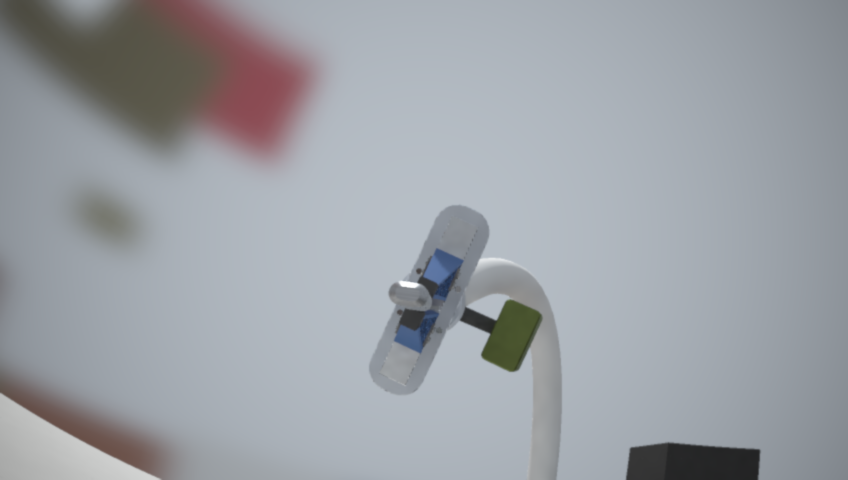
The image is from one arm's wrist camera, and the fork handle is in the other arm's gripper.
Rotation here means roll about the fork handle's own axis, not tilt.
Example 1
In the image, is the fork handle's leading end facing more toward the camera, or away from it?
toward
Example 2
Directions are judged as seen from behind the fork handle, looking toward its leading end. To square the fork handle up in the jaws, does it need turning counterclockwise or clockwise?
counterclockwise
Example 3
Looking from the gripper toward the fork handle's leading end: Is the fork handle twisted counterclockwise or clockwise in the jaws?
clockwise
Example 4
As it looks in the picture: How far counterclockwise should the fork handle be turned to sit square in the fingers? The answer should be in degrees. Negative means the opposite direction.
-17
